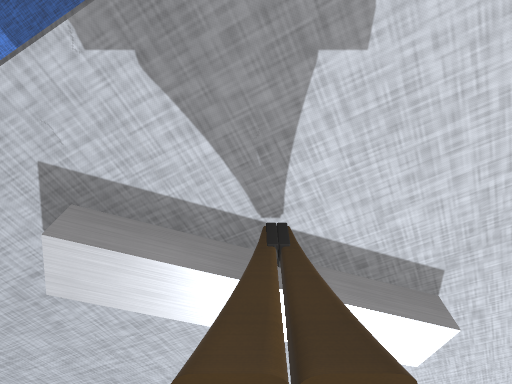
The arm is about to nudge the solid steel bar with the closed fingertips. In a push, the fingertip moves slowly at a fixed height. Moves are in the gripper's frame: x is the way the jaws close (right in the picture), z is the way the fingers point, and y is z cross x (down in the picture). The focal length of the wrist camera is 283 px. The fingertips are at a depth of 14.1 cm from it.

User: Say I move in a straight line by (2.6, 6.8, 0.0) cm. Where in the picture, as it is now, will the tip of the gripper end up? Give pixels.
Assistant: (314, 317)

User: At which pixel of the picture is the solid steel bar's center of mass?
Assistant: (264, 295)

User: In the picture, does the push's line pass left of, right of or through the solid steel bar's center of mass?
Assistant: Right of it

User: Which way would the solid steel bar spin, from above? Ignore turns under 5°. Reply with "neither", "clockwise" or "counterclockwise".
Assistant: clockwise

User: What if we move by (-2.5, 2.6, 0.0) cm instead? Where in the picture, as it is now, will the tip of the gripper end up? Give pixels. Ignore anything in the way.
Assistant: (228, 269)

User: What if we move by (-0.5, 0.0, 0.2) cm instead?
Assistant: (265, 230)

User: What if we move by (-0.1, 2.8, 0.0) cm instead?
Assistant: (272, 272)
